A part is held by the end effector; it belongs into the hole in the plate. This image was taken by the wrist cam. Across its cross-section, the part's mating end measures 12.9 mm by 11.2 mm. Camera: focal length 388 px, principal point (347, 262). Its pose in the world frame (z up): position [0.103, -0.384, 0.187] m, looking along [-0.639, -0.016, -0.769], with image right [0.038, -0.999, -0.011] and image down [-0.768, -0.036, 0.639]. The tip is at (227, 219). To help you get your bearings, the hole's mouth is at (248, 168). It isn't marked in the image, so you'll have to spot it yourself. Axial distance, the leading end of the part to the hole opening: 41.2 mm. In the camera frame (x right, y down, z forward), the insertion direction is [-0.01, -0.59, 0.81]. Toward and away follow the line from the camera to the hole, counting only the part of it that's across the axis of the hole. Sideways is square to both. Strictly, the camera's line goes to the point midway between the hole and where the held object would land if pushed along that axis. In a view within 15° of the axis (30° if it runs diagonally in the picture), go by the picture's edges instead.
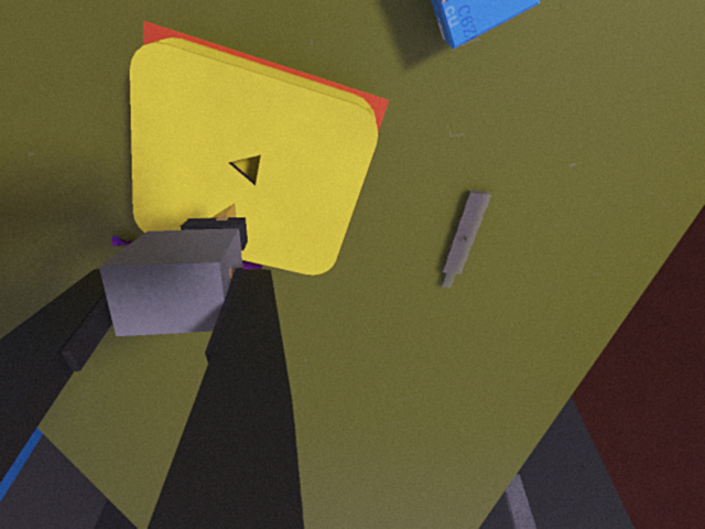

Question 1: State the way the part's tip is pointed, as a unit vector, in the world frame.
[-0.33, 0.10, -0.94]
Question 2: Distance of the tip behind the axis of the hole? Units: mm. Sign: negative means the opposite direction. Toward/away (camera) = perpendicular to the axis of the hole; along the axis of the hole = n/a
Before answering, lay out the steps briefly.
Tip at (227, 219), hole at (248, 168)
Gap along the axis ≈ 41.2 mm
Pushed straight in, it lands at (248, 175)
Its miss has a component of 6.3 px away from the viewer
Scale that way ≈ 1.94 px/mm
Offset = 6.3 / 1.94 = 3.2 mm
Answer: +3.2
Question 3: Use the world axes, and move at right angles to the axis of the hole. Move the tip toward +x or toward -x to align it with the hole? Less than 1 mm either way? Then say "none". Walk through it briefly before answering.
Move to the right ≈ -1.6 mm, along [-0.50, -0.87, 0.02]
Move away from the viewer ≈ -3.3 mm, along [-0.87, 0.50, 0.07]
x: -1.6 × -0.5 + -3.3 × -0.87 = 3.7 mm
Answer: +x
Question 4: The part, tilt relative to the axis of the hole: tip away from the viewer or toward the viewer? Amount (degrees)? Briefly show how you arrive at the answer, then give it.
If it were straight, the part would be seen about 33° from end-on
It's seen about 18° from end-on
Its rear end leans 33 - 18 = 15° toward the viewer, so its tip points away from the viewer
Answer: 15° away
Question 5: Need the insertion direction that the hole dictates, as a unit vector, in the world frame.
[-0.07, 0.02, -1.00]
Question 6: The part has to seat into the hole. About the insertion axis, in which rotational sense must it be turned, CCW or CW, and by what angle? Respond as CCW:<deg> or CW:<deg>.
CW:16
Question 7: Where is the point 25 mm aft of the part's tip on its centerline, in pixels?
(212, 238)
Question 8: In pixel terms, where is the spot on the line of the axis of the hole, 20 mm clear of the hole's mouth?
(238, 186)
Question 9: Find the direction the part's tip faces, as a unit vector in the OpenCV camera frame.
[-0.10, -0.35, 0.93]
